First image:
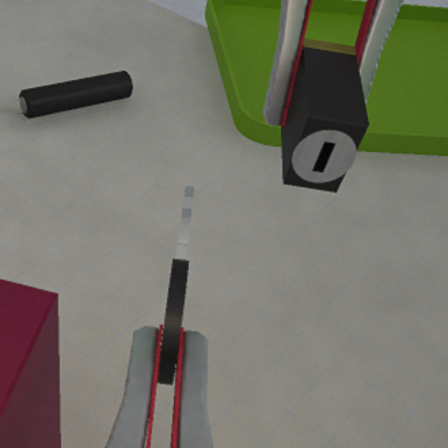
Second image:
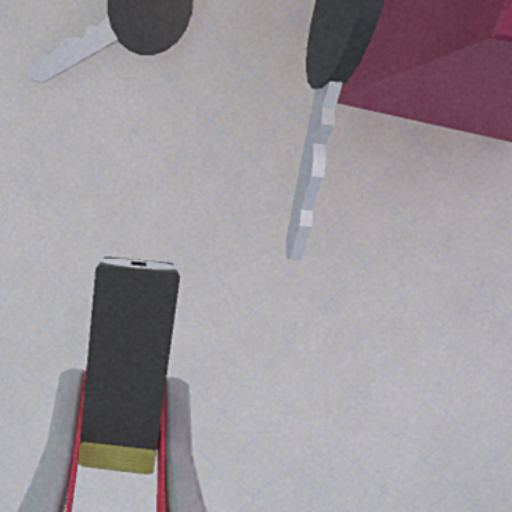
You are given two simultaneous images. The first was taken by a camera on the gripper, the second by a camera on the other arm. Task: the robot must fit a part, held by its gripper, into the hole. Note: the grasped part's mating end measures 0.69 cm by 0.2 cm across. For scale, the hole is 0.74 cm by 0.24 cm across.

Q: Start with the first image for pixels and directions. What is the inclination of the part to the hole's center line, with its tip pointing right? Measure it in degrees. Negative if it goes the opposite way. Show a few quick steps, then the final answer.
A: Tip at (189, 189)
30 mm back along its center line: (176, 289)
If it were straight, that would be at (178, 289)
The difference has a component of 2.0 px left
At about 5.08 px/mm, that's 2.0 / 5.08 = 0.4 mm
Its back end leans asin(0.4 / 30) = 1° that way, so its tip points right
So: 1
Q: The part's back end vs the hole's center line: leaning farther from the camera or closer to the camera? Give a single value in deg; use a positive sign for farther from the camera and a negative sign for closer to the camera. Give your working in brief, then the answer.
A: Tip at (189, 189)
30 mm back along its center line: (176, 289)
If it were straight, that would be at (178, 289)
The difference has a component of 0.7 px farther from the camera
At about 3.48 px/mm, that's 0.7 / 3.48 = 0.2 mm
Its back end leans asin(0.2 / 30) = 0° that way
So: 0
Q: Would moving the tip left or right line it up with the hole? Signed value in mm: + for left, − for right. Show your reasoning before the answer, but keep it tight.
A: Tip at (189, 189), hole at (323, 157)
Gap along the axis ≈ 2.1 mm
Pushed straight in, it lands at (190, 183)
Its miss has a component of 133.4 px left
Scale that way ≈ 4.67 px/mm
Offset = 133.4 / 4.67 = 28.6 mm
So: -28.6
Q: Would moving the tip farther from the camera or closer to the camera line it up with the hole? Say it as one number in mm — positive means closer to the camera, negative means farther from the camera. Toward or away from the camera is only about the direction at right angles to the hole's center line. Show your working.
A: The first image: tip at (189, 189), hole at (323, 157)
The second image: tip at (293, 259), hole at (138, 263)
Let g be the gap along the axis, d the offset away from the first image's camera, and s the offset to the right in the first image
s ≈ -28.6 mm
In the first image it looks 1.2 mm out along the axis: 0.59 g + 0.79 d + 0.14 s = 1.2
In the second image it looks 3.2 mm out along the axis: 1.0 g + 0.09 d - 0.02 s = 3.2
Solving: g = 2.2 mm, d = 5.0 mm
So: 5.0
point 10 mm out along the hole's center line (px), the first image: (326, 188)
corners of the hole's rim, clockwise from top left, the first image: (324, 141), (336, 143), (323, 172), (312, 170)
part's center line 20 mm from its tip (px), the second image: (319, 132)
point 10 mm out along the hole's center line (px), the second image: (146, 196)
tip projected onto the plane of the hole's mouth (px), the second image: (291, 272)
